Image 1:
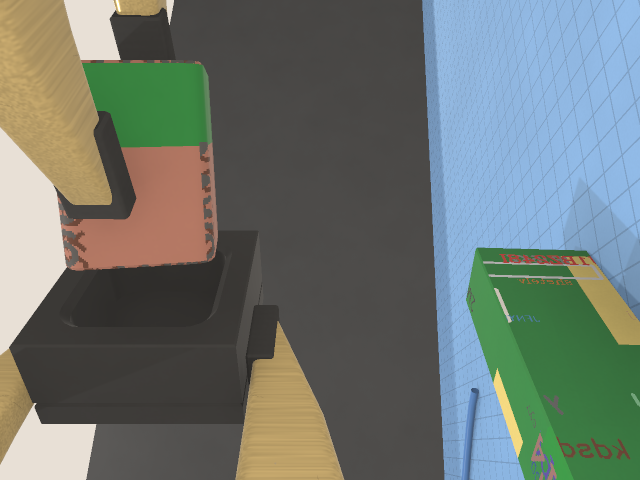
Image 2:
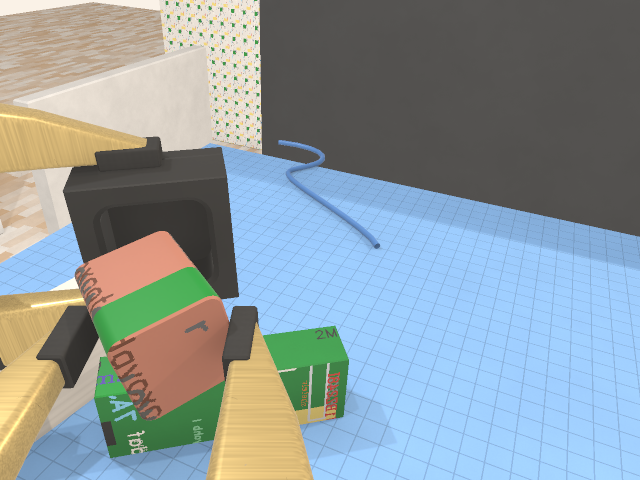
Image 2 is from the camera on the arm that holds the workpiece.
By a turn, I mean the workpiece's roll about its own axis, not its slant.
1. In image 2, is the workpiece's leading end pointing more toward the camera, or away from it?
Away

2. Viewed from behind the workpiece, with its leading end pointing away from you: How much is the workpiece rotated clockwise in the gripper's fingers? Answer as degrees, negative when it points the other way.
-10
